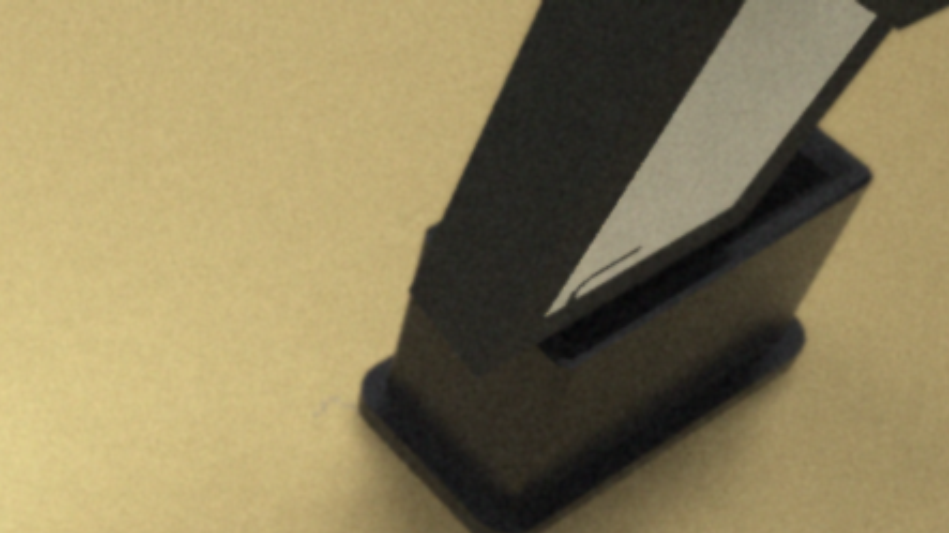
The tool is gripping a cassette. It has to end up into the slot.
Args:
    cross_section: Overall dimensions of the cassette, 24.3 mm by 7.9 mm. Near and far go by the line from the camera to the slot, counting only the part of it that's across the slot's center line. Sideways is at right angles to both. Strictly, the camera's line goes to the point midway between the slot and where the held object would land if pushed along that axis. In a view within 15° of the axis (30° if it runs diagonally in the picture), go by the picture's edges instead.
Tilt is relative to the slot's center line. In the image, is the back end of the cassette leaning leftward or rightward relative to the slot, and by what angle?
Rightward, 7°

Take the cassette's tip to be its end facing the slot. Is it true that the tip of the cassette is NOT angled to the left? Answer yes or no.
no

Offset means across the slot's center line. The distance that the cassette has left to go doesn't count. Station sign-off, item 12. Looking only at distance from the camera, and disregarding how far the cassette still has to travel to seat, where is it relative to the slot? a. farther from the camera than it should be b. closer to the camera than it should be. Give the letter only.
b

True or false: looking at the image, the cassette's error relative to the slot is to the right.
False

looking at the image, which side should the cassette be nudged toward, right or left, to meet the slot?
right

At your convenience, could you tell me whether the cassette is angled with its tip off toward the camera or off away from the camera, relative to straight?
Away

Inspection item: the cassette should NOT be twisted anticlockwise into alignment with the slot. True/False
False

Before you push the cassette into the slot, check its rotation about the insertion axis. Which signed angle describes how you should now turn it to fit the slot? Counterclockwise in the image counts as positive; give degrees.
+2°
